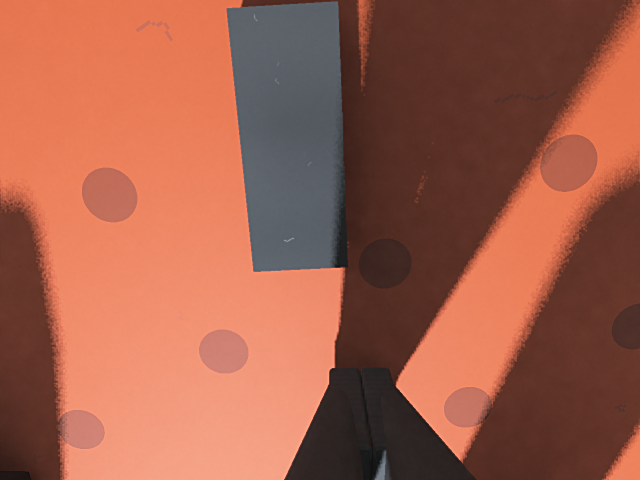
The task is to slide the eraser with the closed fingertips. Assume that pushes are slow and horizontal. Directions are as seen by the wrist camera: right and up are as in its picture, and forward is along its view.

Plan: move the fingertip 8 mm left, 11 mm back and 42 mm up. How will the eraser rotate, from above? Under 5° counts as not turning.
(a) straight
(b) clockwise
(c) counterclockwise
a

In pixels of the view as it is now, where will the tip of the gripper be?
[331, 241]

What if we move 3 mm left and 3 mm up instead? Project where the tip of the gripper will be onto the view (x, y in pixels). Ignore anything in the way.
[348, 388]
